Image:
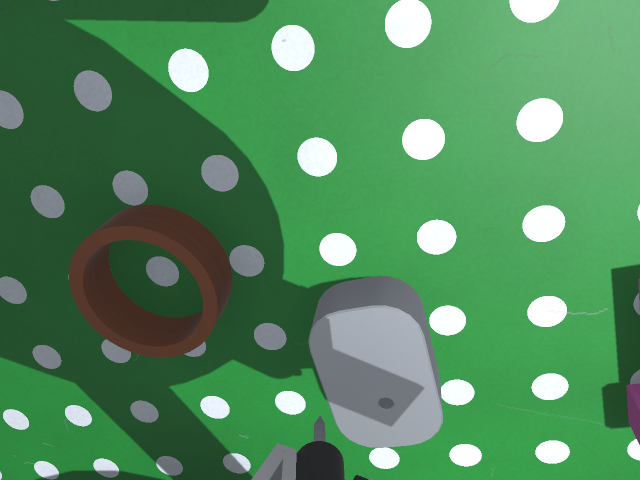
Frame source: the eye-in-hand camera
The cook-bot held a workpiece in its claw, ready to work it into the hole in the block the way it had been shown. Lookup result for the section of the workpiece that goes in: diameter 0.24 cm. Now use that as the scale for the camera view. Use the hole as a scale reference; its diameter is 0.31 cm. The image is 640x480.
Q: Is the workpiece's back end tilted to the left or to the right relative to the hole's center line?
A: right

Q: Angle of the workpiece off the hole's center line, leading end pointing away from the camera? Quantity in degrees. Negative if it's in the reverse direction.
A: +16

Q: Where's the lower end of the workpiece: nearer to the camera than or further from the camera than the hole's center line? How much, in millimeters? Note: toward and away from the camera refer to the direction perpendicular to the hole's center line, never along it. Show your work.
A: Leading end at [319, 416], hole at [385, 404]
Gap along the axis ≈ 2.8 mm
Pushed straight in, it lands at [321, 407]
Its miss has a component of 12.3 px further from the camera
Scale that way ≈ 3.48 px/mm
Offset = 12.3 / 3.48 = 3.5 mm
Answer: 3.5 mm further
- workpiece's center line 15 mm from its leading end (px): [319, 458]
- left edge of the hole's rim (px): [378, 403]
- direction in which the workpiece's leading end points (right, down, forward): [0.01, -0.21, 0.98]
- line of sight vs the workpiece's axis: 30°
